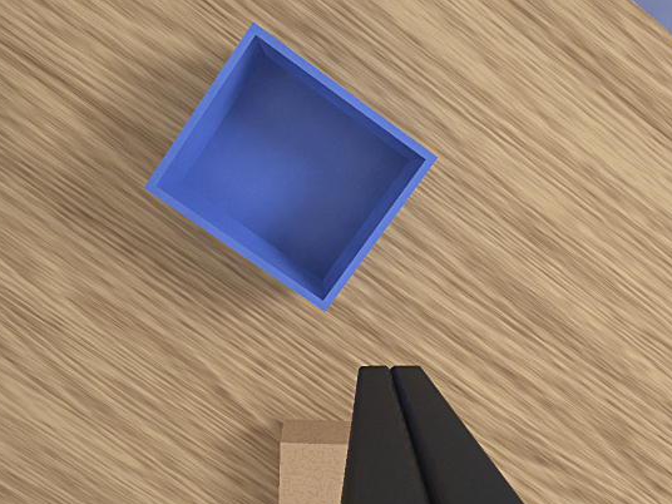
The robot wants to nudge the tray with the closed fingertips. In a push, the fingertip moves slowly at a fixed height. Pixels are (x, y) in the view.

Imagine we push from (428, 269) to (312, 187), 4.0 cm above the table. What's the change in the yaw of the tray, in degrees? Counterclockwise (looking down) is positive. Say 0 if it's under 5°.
0
